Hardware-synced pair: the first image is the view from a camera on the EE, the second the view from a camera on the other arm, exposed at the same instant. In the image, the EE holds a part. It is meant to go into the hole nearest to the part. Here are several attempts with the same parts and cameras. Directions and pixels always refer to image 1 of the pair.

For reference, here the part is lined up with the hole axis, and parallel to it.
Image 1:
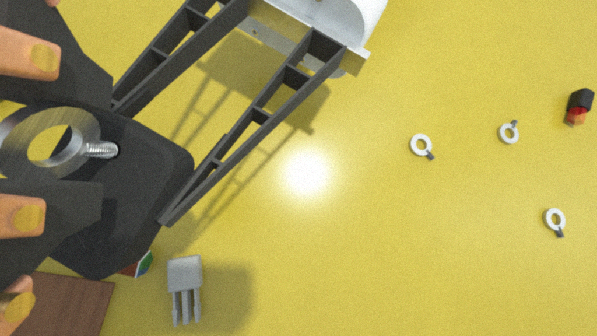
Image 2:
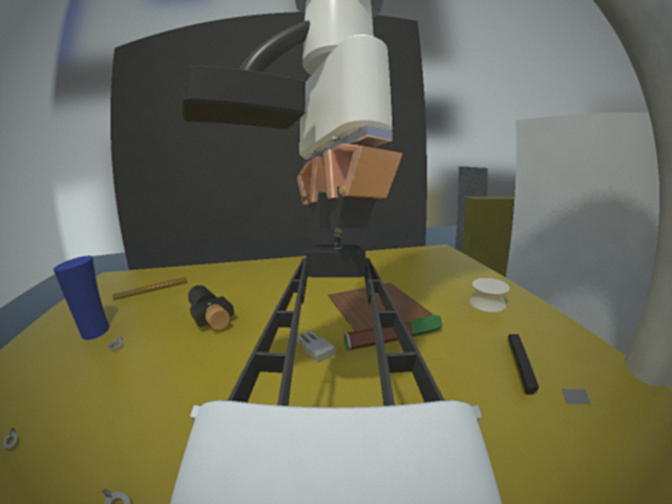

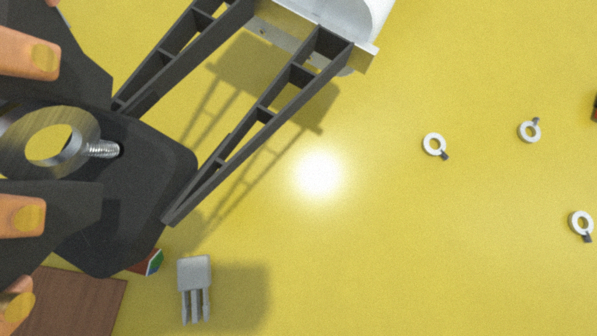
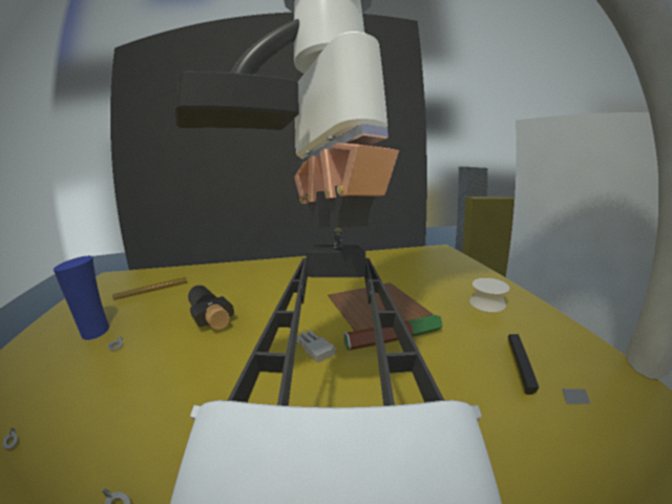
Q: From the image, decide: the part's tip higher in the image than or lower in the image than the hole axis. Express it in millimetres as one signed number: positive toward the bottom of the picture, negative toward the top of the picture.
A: 0.1
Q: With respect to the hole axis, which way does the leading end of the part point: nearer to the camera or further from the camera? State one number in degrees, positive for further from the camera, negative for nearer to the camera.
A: 0
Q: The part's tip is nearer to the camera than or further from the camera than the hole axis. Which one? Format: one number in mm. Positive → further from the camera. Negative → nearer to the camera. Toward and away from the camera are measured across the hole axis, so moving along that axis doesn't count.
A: -0.1
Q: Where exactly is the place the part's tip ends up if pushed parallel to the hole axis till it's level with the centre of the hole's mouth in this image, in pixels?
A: (114, 150)

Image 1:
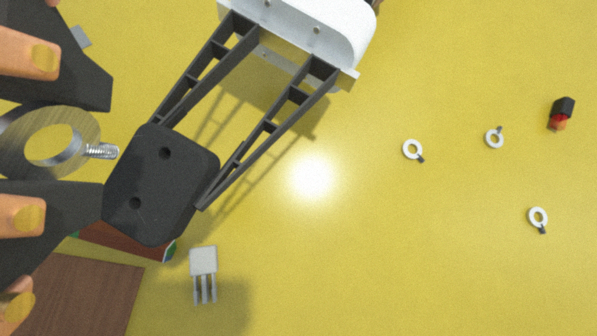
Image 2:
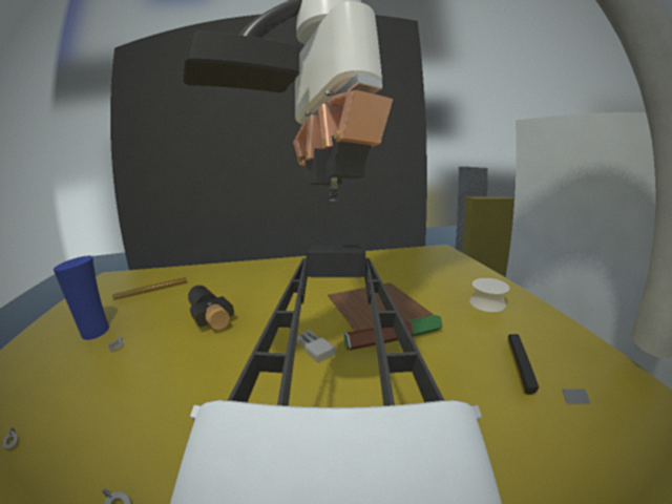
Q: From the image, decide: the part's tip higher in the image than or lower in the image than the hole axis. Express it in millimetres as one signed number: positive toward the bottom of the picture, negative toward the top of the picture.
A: 2.2
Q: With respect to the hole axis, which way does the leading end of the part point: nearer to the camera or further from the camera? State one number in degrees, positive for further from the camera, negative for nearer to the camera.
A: -2
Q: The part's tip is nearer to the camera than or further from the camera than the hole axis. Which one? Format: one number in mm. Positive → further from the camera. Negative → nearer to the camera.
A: -2.0
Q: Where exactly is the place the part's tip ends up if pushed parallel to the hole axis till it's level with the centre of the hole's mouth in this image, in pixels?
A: (167, 159)

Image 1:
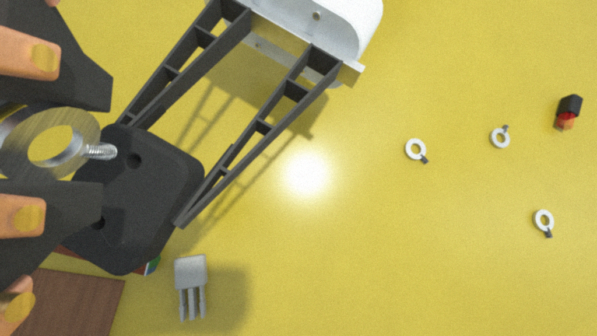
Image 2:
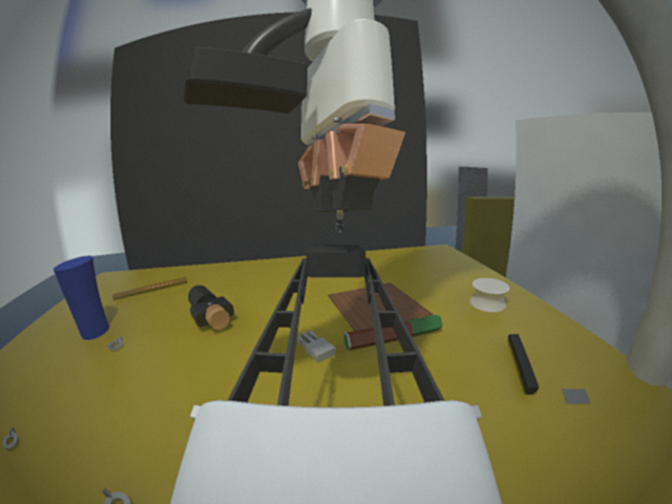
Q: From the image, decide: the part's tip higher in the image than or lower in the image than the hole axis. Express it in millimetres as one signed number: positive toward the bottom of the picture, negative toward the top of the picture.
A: -2.3
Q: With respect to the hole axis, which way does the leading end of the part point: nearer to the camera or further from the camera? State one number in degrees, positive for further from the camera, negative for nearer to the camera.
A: 1
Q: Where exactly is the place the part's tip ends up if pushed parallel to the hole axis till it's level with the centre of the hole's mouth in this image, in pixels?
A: (133, 154)

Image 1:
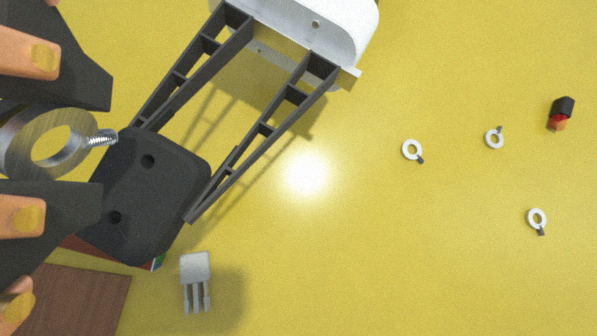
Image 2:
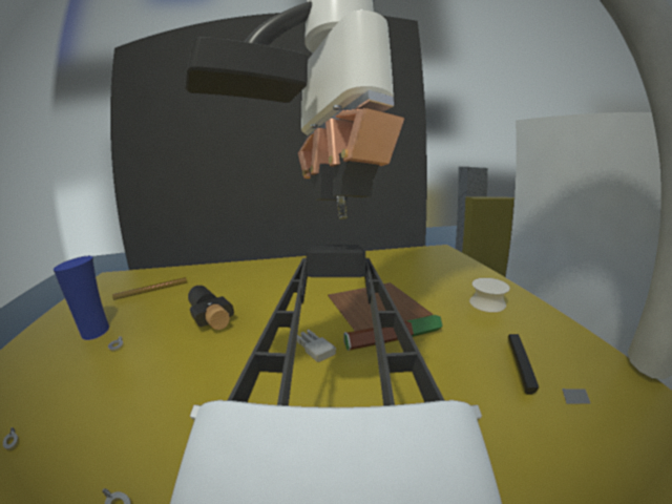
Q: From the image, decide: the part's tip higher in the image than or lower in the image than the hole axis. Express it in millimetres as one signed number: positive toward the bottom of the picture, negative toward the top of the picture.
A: -6.8
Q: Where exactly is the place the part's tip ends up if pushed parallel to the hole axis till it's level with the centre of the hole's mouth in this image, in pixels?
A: (149, 143)
